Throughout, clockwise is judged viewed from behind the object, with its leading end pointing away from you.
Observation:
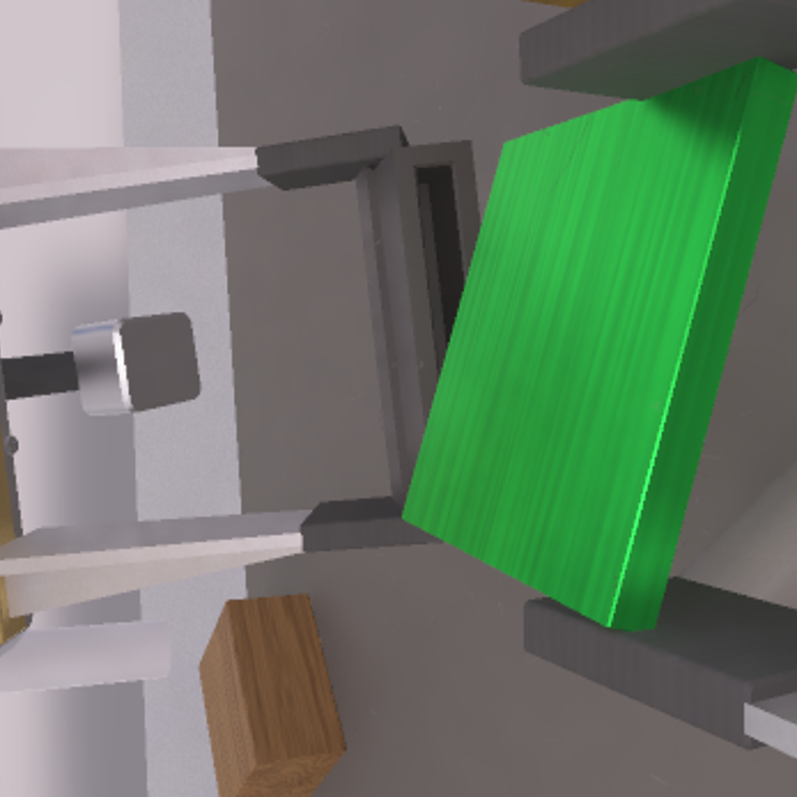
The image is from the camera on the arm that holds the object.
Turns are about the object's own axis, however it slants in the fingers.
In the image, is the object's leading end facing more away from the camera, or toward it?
Away
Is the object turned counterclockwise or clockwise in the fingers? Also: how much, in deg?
Clockwise, 16 degrees
